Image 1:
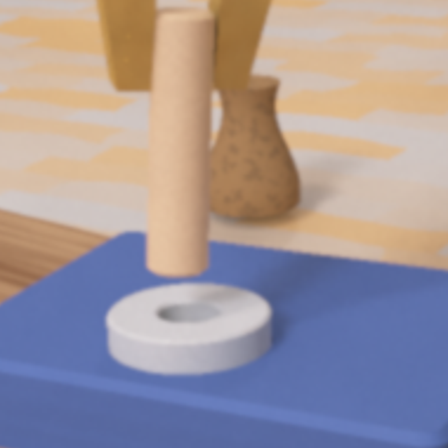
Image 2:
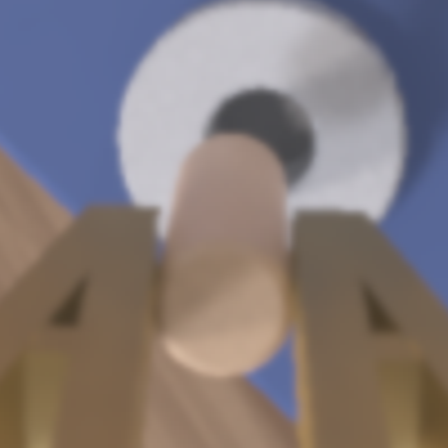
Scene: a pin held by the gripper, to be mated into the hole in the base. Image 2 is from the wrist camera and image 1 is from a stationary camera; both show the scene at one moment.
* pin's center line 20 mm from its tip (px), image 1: (180, 121)
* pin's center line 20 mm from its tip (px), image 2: (226, 250)
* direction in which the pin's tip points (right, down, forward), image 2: [0.02, -0.23, 0.97]
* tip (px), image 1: (177, 269)
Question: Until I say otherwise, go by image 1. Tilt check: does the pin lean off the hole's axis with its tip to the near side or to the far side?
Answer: near side
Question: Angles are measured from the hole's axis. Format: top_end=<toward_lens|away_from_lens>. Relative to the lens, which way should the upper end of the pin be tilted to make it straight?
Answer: top_end=toward_lens
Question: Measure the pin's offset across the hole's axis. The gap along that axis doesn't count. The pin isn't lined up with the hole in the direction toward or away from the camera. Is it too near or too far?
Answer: Too near
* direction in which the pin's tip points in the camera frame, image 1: [-0.01, 0.94, 0.33]
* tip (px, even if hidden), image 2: (230, 186)
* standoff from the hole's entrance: 7 mm
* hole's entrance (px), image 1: (188, 311)
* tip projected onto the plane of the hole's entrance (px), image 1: (179, 317)
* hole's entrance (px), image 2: (261, 143)
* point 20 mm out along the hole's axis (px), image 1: (182, 169)
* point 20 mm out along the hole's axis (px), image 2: (240, 206)
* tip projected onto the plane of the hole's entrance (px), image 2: (238, 165)
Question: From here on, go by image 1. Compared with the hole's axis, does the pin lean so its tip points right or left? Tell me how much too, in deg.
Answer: 4° left
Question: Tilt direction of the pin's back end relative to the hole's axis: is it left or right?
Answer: right
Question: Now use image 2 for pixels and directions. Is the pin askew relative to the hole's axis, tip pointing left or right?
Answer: left
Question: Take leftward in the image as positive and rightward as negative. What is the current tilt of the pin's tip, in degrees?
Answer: 4°
